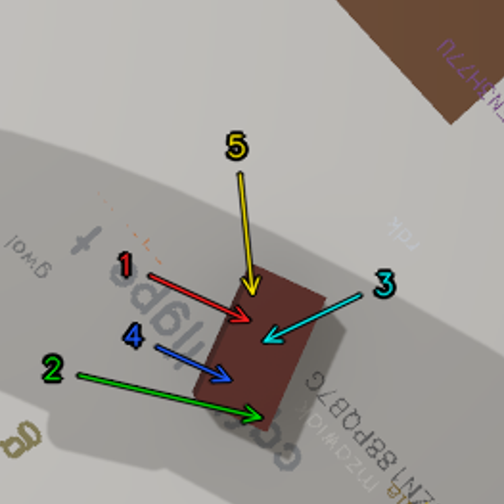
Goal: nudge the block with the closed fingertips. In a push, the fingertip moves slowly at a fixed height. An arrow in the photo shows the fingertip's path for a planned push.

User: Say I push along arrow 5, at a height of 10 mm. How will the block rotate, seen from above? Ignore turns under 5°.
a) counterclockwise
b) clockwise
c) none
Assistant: c
